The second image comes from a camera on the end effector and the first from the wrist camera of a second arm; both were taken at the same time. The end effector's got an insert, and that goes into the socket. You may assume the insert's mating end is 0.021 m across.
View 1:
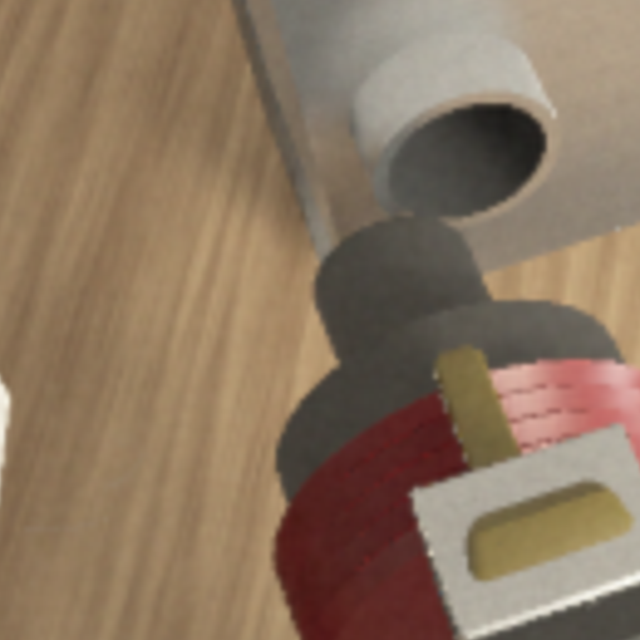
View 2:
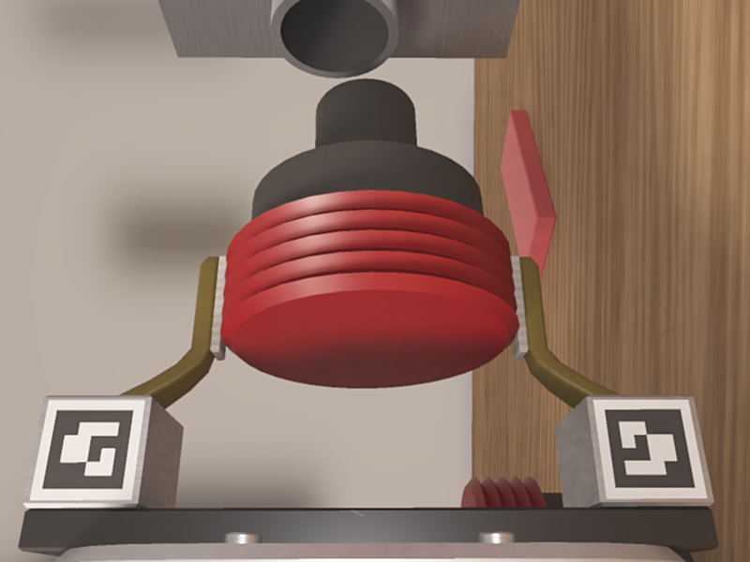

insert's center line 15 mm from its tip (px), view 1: (426, 358)
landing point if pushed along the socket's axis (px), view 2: (365, 82)
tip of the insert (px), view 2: (365, 111)
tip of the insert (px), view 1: (388, 268)

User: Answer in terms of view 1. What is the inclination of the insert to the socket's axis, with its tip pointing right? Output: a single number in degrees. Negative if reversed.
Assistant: -1

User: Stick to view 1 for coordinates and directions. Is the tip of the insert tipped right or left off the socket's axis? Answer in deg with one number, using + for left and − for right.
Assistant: 1
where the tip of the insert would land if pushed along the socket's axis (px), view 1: (371, 224)
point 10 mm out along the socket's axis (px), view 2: (333, 74)
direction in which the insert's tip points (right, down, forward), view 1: [-0.37, -0.79, 0.50]
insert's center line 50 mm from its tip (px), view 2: (370, 330)
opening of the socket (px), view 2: (334, 35)
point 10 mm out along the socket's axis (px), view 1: (492, 219)

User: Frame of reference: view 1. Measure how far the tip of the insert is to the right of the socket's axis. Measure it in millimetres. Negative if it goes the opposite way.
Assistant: -14

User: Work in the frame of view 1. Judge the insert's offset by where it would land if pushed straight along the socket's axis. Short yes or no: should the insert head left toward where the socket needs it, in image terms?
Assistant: No
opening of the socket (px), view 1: (467, 162)

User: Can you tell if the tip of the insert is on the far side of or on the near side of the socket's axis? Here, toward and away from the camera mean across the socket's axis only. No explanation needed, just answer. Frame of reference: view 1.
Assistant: far side

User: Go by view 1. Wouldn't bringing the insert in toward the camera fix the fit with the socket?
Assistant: Yes
